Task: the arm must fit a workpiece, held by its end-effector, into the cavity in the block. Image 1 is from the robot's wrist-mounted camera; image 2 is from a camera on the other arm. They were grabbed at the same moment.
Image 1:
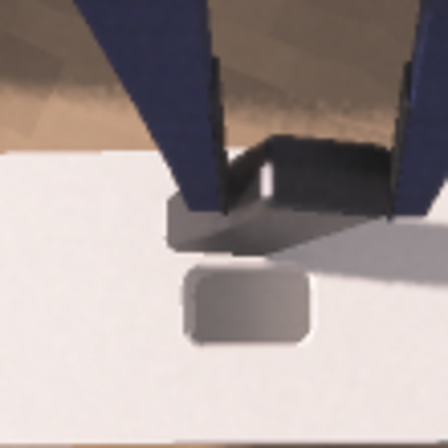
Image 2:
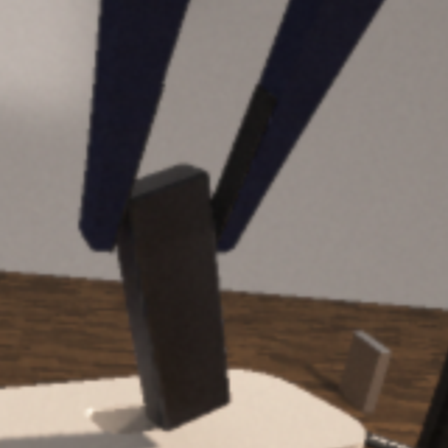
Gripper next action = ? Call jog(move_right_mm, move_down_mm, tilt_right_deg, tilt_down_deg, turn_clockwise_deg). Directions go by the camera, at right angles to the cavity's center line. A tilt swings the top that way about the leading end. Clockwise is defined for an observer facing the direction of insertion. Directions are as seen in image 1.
jog(4.1, 10.6, -20, 1, -3)
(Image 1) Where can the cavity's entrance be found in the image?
(249, 304)
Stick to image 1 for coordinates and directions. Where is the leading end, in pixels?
(217, 225)
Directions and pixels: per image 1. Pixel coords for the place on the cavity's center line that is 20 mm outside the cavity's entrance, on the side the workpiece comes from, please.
(242, 296)
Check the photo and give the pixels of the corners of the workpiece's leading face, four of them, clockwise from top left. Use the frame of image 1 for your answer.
(170, 197), (264, 205), (262, 253), (168, 247)
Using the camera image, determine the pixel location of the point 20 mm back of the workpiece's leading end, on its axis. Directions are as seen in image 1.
(263, 205)
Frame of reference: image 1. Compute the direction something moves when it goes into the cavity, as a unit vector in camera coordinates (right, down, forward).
[0.07, 0.12, 0.99]
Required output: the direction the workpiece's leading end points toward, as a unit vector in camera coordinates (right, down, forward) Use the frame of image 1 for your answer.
[-0.28, 0.13, 0.95]
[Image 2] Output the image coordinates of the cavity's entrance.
(135, 417)
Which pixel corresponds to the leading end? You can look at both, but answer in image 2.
(188, 410)
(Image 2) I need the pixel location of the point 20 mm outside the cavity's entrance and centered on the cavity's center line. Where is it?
(150, 318)
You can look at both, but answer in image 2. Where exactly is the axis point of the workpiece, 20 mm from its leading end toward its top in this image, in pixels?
(175, 313)
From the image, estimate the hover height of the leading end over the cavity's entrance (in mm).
6
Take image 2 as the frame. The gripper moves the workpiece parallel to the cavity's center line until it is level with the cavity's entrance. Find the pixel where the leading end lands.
(183, 438)
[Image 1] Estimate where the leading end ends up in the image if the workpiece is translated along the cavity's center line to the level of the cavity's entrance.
(219, 230)
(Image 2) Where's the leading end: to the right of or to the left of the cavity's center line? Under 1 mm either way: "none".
Right
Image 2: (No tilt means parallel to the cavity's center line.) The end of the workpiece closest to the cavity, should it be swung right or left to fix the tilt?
It should be swung left.
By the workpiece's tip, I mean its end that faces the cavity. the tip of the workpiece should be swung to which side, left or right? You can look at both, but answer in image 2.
left
